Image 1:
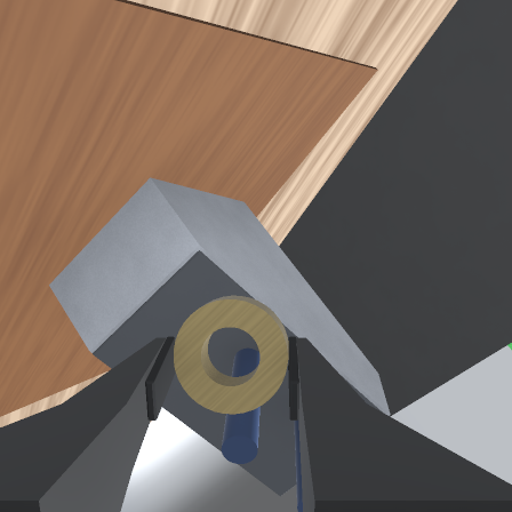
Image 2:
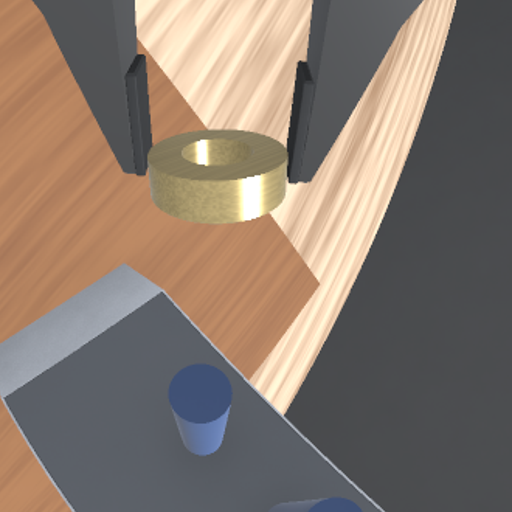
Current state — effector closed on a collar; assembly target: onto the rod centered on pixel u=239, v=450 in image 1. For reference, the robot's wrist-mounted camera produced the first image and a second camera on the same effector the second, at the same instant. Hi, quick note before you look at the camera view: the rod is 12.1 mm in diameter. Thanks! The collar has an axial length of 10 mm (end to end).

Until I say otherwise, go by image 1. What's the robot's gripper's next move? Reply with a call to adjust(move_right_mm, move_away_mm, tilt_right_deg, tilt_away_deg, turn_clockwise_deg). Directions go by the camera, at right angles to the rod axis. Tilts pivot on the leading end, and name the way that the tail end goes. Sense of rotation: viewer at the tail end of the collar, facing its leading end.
adjust(4.8, 44.2, 6, 21, 0)

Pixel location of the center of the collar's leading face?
(235,349)

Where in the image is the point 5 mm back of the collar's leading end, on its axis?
(232,353)

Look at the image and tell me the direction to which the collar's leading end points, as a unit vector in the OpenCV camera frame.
[0.06, -0.02, 1.00]

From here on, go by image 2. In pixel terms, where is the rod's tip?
(200,393)

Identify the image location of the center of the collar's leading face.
(218,190)

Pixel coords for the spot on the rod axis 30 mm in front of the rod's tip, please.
(197,332)

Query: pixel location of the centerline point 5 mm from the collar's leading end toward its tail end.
(217,170)

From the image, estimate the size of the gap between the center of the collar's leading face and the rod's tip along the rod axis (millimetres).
8

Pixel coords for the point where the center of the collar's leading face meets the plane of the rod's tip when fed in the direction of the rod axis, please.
(217,211)

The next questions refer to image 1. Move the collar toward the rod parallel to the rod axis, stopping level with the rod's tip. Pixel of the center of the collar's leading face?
(237,334)

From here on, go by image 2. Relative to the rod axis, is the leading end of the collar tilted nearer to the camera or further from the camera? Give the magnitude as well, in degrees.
21.4° nearer

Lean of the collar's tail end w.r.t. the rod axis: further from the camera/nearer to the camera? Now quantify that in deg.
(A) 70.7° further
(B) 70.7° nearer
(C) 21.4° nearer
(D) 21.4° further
D
